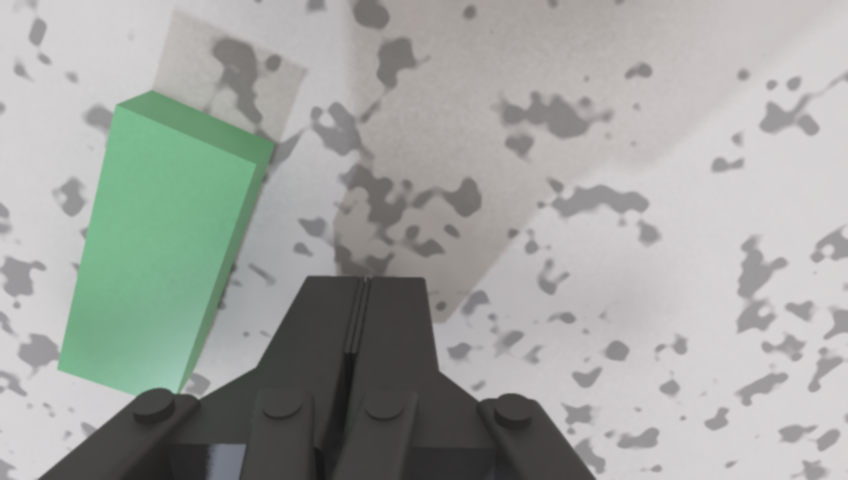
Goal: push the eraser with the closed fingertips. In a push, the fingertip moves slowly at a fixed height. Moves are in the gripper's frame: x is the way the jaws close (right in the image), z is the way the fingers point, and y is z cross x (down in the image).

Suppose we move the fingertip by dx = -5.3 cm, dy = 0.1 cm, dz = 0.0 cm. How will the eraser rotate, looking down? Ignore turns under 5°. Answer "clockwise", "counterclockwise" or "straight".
clockwise

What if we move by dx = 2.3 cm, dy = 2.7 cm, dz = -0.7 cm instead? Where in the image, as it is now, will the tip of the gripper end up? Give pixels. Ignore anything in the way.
[485, 466]

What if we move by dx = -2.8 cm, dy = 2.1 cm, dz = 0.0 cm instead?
[233, 411]
